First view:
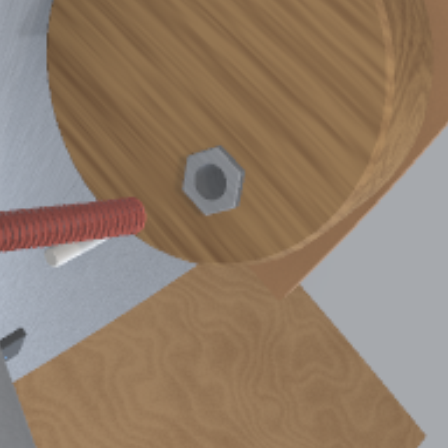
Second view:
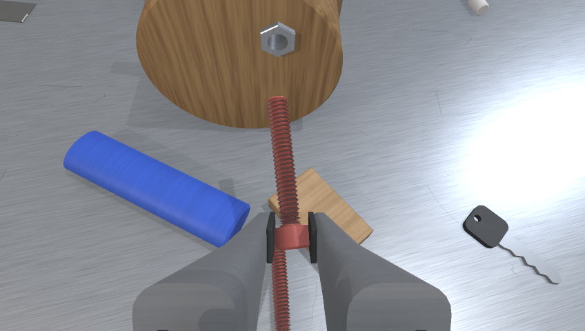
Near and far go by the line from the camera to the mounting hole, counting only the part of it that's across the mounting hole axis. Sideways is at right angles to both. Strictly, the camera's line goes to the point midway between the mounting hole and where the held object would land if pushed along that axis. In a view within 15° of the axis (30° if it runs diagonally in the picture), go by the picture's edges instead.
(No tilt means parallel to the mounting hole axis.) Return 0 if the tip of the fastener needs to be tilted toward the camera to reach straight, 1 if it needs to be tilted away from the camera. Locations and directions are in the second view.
1
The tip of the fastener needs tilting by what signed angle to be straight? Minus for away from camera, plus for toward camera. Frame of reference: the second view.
-15°
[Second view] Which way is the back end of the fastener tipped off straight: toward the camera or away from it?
The back end is tipped away from the camera.
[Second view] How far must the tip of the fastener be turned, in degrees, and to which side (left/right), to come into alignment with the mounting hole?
7 degrees, right
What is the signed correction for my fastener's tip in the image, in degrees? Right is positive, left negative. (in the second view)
7°
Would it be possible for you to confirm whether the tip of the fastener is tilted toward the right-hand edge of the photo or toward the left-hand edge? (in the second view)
It is tilted toward the left-hand edge.
